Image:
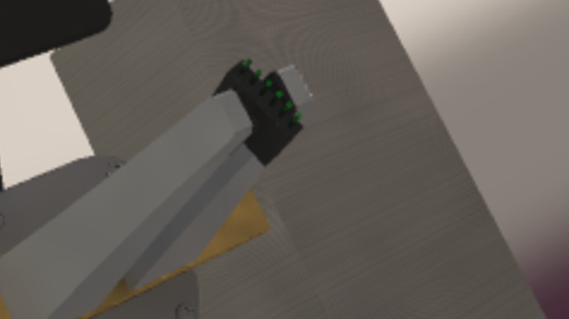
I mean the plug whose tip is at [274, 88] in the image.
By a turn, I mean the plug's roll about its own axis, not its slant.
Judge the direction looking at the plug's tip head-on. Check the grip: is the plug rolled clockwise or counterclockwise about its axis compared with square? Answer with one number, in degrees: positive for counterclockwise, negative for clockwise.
15
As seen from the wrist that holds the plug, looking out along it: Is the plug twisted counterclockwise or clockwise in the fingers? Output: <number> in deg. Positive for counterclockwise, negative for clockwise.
-15
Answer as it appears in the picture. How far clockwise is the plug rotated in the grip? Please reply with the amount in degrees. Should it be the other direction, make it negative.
-15
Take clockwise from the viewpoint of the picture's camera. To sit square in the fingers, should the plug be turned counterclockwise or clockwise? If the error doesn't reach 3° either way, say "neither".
Clockwise
